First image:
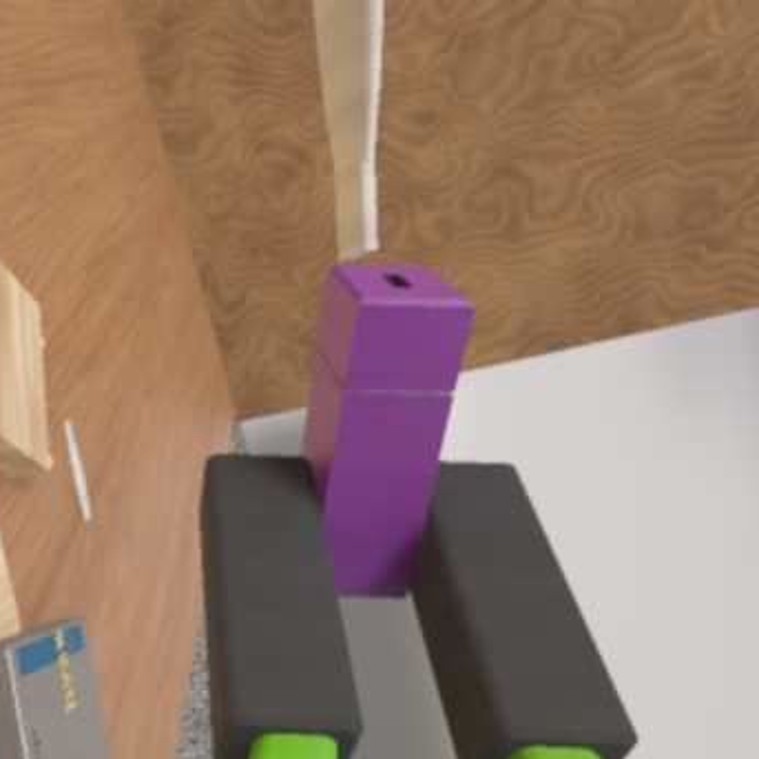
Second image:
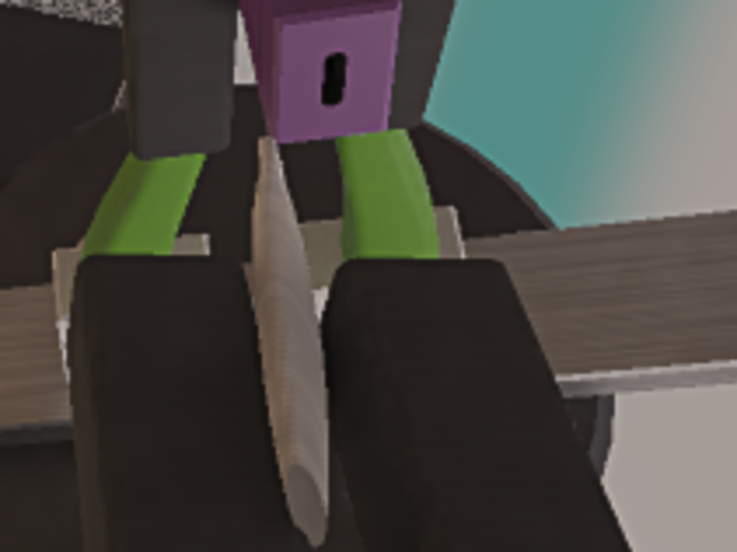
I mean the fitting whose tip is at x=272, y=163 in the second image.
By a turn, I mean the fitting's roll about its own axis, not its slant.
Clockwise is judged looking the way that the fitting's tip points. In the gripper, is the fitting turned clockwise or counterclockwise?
Counterclockwise
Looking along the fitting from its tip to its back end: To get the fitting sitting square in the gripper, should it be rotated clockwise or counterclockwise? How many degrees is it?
20.7° counterclockwise
